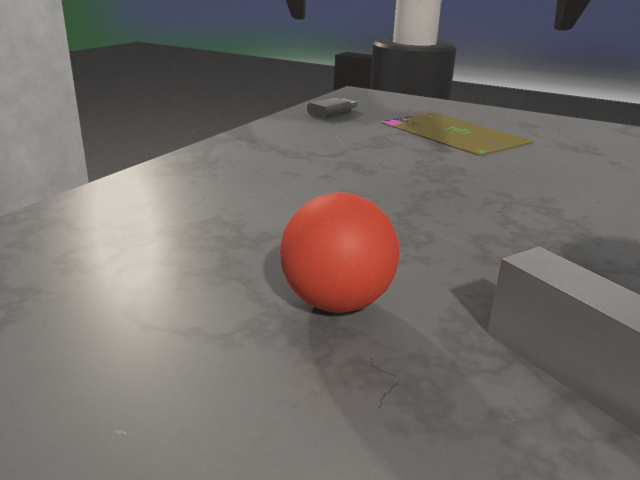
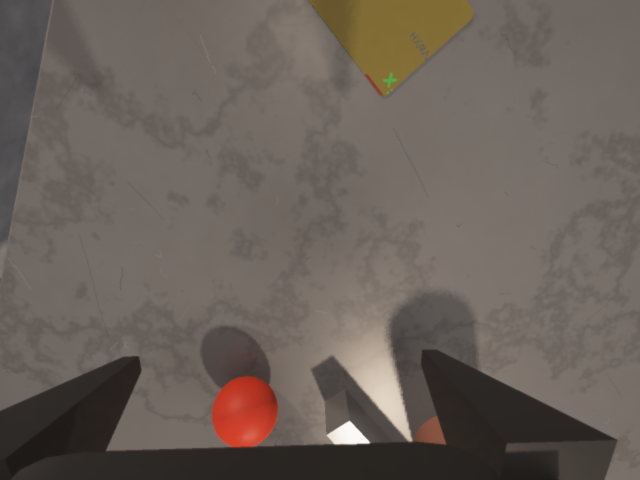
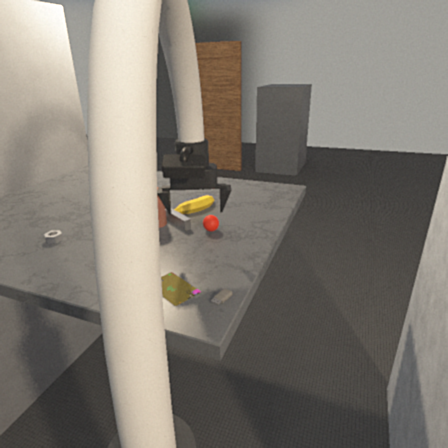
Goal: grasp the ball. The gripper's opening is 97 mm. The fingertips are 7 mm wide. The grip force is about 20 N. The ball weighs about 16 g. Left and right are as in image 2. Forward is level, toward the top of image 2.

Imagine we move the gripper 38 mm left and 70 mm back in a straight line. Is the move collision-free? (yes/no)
yes
